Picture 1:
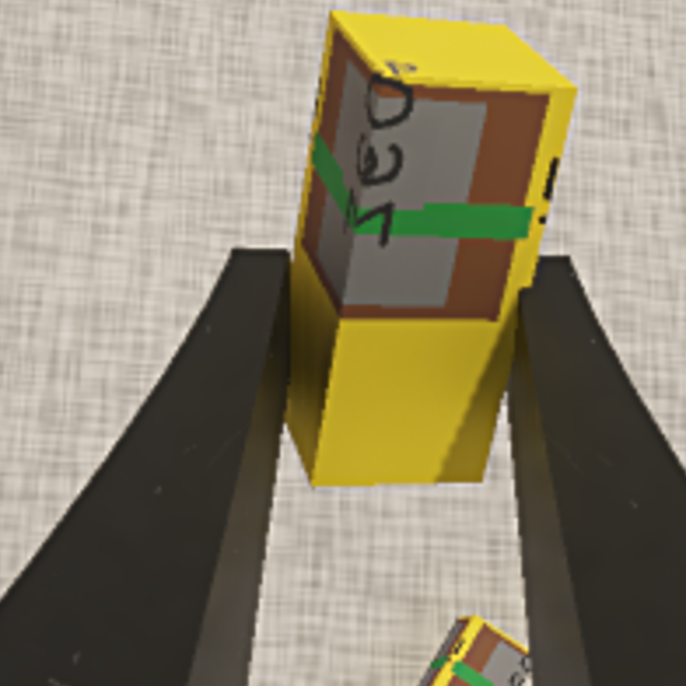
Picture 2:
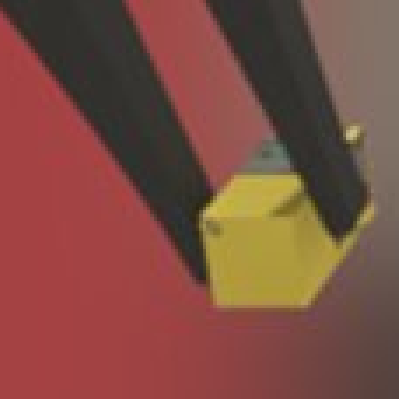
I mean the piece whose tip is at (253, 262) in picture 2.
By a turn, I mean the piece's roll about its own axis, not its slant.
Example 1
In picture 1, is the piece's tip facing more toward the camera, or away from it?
Away
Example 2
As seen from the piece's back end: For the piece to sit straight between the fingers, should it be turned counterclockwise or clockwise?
Clockwise
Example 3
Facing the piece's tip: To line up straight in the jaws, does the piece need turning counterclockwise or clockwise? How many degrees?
17.7 degrees counterclockwise
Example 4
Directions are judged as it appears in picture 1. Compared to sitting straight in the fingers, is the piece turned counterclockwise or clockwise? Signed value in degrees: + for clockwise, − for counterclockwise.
-17.7
